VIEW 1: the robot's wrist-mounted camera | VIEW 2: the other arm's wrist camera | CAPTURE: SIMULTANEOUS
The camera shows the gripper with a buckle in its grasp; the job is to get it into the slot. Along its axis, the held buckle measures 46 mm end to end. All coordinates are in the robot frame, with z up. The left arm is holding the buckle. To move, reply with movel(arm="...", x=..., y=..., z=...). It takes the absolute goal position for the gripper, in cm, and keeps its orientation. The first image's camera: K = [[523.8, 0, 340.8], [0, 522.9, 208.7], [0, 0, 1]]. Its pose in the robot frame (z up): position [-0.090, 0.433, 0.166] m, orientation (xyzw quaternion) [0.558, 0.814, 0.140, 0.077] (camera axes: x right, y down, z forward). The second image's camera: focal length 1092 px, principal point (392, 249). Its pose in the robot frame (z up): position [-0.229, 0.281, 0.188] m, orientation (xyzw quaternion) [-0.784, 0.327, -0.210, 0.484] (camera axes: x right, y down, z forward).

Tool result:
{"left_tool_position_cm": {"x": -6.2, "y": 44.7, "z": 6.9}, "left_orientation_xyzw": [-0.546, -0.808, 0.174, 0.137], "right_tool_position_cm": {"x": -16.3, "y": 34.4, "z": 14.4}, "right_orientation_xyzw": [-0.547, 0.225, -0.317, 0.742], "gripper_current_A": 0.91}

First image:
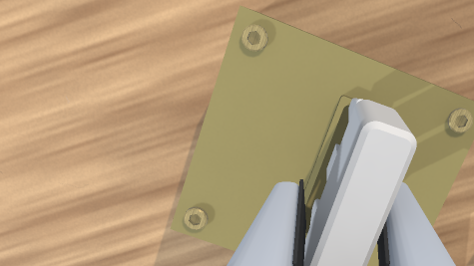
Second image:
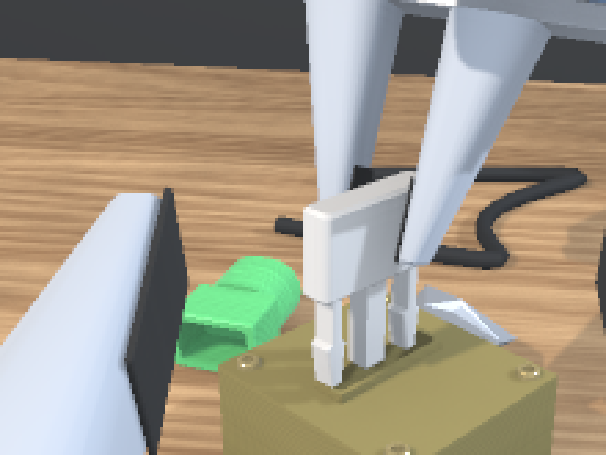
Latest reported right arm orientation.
[-0.547, 0.225, -0.317, 0.742]
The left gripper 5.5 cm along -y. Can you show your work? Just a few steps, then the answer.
Now at {"x": -6.2, "y": 44.7, "z": 6.9}
Move by {"x": 0.0, "y": -5.5, "z": 0.0}
x: -6.2 + 0.0 = -6.2
y: 44.7 - 5.5 = 39.2
z: 6.9 + 0.0 = 6.9
Answer: movel(arm="left", x=-6.2, y=39.2, z=6.9)
